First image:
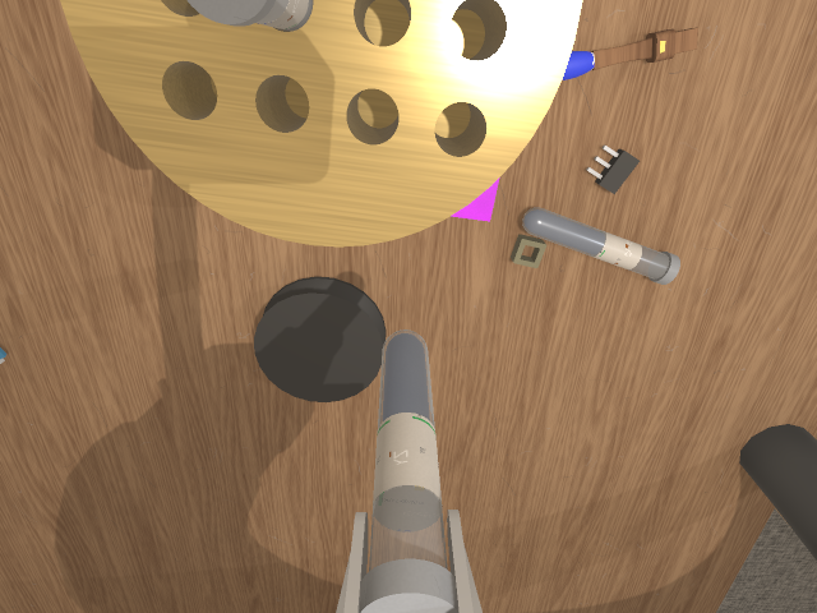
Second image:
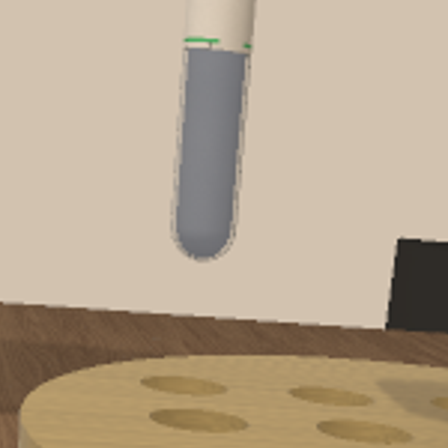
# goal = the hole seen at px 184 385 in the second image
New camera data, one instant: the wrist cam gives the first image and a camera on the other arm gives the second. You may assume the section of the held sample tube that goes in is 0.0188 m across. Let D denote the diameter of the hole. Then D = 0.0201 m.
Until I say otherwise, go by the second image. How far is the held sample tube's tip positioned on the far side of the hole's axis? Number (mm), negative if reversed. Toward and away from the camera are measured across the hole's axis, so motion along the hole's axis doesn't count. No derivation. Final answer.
85.2
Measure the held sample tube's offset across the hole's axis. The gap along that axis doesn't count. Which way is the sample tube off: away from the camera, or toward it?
away
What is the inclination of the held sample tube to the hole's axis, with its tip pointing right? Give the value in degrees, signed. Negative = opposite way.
0.6
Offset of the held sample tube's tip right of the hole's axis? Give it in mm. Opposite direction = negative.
1.4
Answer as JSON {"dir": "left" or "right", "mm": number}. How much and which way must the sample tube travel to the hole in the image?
{"dir": "left", "mm": 1.4}
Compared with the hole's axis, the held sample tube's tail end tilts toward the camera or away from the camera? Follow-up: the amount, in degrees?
Away, 1.2°
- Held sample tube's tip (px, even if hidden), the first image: [405, 340]
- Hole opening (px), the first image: [460, 130]
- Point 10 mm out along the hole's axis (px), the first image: [463, 133]
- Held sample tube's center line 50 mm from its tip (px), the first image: [406, 421]
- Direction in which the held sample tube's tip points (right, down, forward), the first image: [-0.01, -0.48, 0.88]
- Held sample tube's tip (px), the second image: [200, 260]
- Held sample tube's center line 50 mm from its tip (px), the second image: [215, 77]
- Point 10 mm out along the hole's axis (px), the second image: [187, 341]
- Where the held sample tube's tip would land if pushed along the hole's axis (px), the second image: [194, 329]
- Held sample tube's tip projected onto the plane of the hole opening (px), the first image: [404, 318]
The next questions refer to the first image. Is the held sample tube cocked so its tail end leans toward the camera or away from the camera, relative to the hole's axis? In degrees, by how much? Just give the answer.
Away, 1.3°
